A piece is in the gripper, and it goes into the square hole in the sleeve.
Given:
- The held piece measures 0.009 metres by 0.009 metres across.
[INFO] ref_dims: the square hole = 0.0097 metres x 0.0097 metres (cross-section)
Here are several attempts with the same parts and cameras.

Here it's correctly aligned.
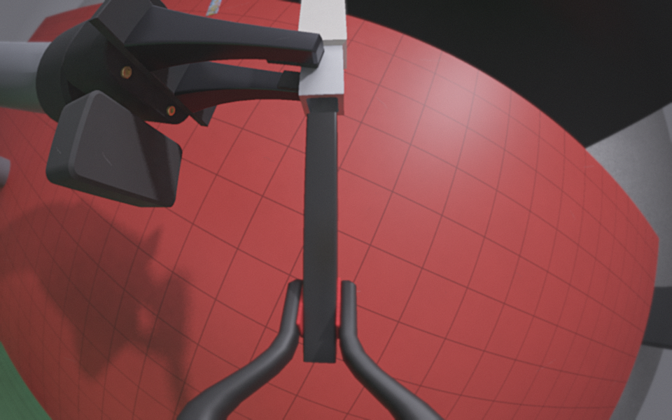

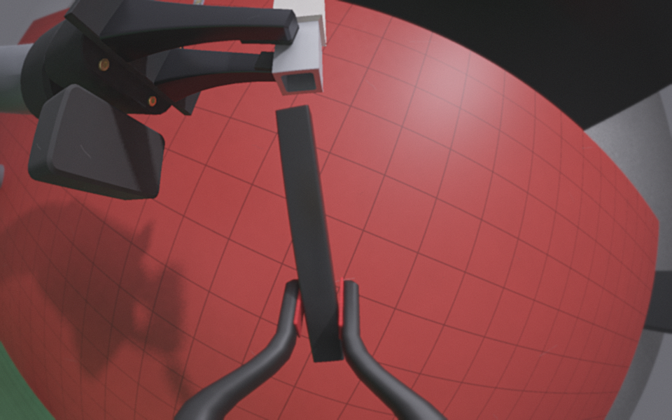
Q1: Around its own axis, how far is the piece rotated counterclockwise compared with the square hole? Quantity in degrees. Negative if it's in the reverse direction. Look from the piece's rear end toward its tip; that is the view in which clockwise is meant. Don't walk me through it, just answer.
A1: 0
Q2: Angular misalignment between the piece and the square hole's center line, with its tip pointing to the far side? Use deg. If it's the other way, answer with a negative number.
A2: -7
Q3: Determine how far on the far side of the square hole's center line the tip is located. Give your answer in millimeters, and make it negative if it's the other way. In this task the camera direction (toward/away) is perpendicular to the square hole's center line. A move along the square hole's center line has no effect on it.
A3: -2
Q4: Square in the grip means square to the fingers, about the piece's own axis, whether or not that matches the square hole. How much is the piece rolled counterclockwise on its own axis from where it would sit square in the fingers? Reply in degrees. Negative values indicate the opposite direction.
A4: -1
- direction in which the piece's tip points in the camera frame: [-0.14, -0.99, -0.02]
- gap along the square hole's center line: 12 mm

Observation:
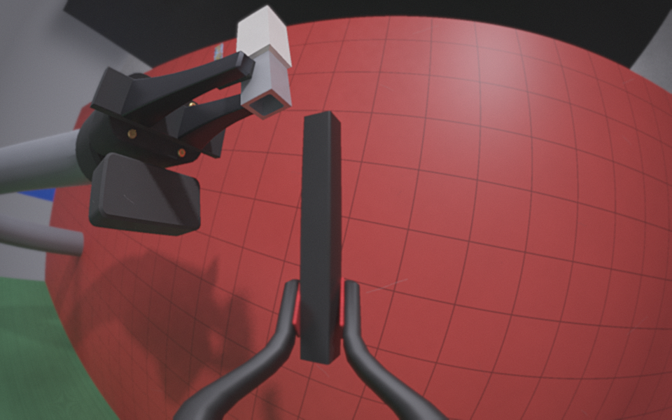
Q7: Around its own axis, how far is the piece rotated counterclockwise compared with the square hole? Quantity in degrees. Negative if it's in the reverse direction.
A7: +1
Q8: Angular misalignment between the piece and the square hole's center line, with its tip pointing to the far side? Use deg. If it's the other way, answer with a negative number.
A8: -5
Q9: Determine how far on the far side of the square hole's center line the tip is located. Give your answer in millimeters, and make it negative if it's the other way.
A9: -8
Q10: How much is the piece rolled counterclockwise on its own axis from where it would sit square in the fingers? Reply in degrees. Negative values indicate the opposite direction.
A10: +21
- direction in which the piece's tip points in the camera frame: [0.01, -0.99, 0.15]
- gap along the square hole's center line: 15 mm

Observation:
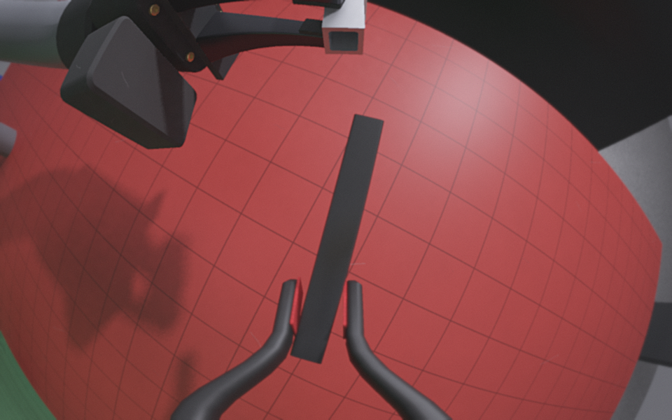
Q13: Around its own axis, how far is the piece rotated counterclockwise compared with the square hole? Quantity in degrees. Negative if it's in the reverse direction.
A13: 0
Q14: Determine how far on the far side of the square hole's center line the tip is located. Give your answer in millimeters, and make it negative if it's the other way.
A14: +7
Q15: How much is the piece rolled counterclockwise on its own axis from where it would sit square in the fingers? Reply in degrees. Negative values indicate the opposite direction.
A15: 0
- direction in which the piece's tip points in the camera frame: [0.26, -0.96, 0.13]
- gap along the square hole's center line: 28 mm
